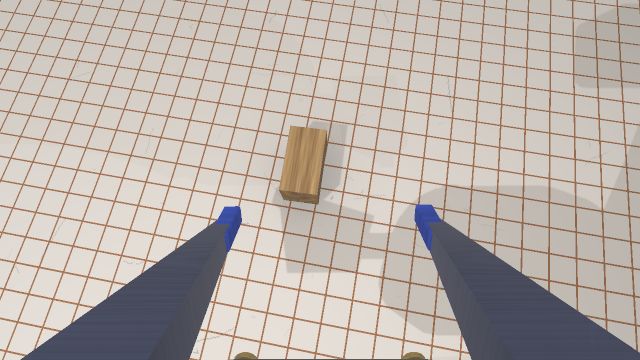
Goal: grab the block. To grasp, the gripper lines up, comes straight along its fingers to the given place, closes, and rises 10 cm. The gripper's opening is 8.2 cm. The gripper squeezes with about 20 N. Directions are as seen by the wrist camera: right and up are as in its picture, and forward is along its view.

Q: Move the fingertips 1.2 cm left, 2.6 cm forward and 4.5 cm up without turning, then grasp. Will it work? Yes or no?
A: No
